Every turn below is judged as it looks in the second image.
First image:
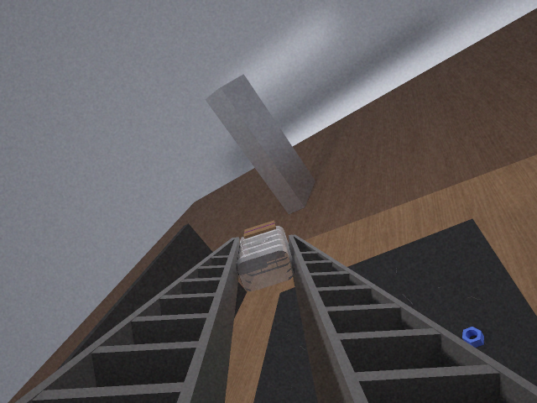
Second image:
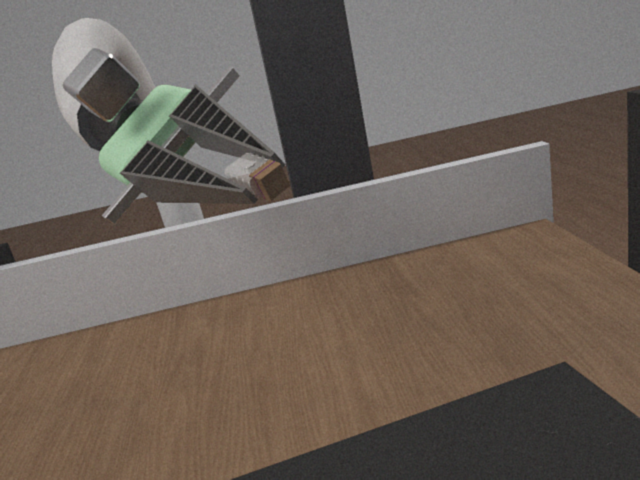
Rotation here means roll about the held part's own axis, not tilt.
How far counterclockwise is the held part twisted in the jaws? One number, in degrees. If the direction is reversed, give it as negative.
-16

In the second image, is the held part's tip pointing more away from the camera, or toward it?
Toward

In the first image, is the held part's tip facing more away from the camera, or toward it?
Away

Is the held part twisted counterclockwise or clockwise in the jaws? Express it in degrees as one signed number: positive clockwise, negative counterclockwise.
16
